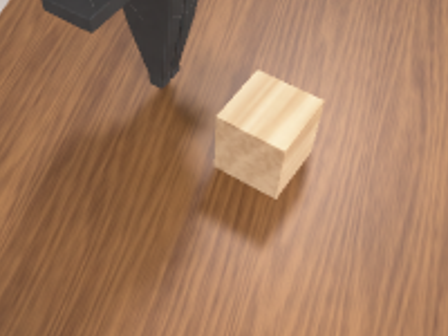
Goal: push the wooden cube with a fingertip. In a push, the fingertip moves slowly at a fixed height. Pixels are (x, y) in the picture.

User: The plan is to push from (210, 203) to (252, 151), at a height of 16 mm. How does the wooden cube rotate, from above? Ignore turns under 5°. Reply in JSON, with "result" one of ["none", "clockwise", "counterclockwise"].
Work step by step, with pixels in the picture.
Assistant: In the picture, it goes mostly up.
The center of mass is at (266, 135).
The push's line passes through the center of mass.
Pushing up, through the center of mass, slides it with almost no turn.
Answer: {"result": "none"}
